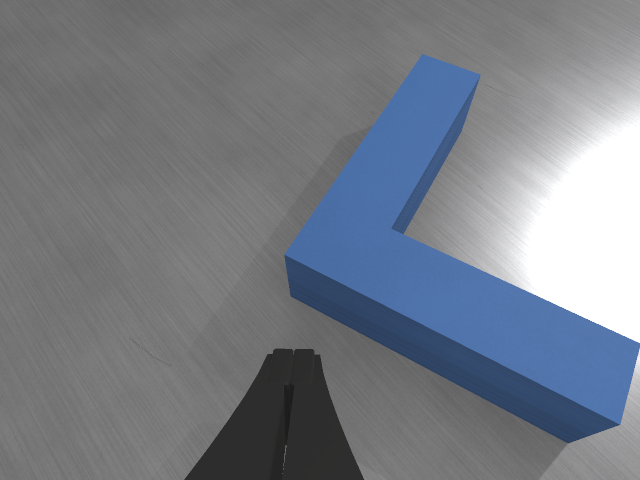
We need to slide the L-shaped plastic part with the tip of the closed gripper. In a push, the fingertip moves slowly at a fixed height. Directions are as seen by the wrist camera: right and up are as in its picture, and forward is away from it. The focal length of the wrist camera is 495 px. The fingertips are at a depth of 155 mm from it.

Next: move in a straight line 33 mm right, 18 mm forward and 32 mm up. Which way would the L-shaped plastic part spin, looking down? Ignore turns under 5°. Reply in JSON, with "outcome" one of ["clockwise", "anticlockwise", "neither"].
{"outcome": "neither"}

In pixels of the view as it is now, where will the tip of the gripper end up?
(391, 271)
